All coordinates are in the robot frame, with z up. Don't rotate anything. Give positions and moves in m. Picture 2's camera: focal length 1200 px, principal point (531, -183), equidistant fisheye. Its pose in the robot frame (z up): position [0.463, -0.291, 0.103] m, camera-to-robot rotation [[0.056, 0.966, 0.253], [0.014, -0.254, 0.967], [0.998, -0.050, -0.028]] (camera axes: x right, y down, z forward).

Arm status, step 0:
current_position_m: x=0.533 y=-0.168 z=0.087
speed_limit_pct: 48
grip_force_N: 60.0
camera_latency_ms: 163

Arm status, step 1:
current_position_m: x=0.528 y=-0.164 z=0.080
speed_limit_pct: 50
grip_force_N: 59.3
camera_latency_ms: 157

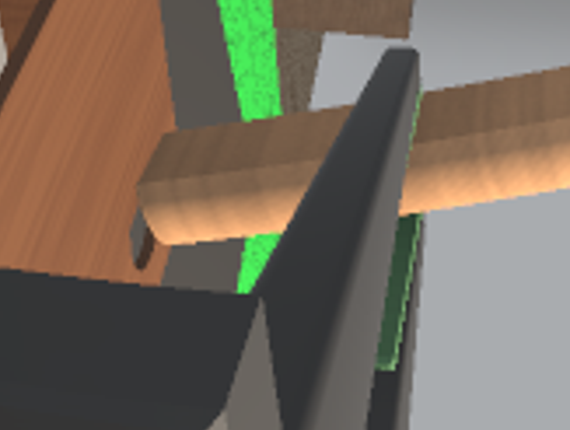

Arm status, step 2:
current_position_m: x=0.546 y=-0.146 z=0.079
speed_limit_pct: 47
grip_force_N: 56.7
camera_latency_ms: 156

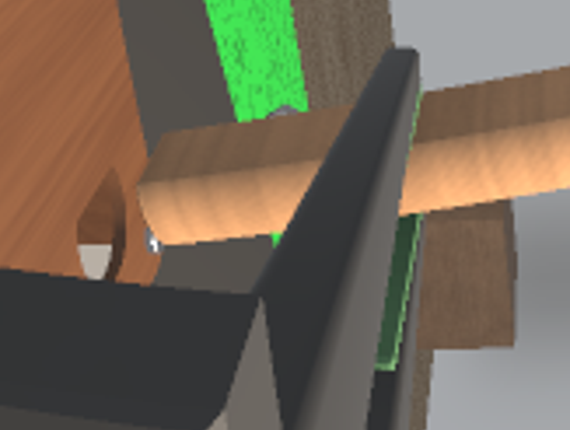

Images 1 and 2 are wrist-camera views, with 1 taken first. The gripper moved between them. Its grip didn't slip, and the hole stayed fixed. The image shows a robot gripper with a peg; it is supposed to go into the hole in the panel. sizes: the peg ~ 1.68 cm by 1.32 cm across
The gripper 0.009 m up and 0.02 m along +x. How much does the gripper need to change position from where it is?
x=0.020 y=0.000 z=0.009

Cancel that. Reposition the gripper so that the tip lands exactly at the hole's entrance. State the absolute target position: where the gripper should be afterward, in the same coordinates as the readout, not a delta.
x=0.542 y=-0.162 z=0.077
